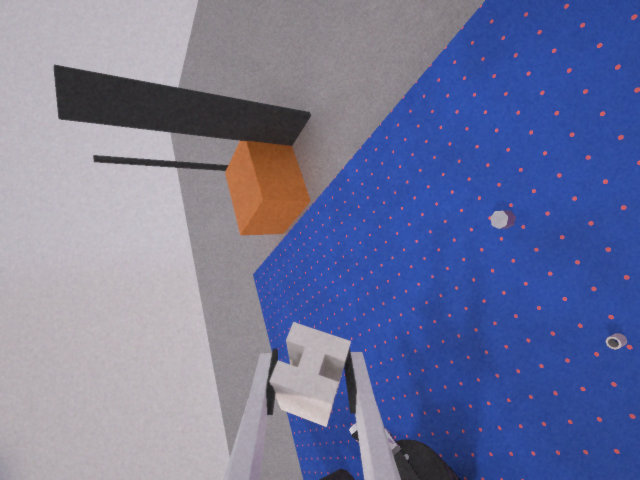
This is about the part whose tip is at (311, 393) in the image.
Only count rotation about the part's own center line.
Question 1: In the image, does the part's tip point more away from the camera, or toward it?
away
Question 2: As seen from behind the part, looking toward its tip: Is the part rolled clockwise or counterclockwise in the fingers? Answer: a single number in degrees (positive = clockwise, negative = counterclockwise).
19.9
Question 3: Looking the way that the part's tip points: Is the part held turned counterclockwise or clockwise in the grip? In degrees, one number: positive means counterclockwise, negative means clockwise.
-19.9
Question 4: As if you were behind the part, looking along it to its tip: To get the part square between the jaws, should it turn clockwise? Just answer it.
no
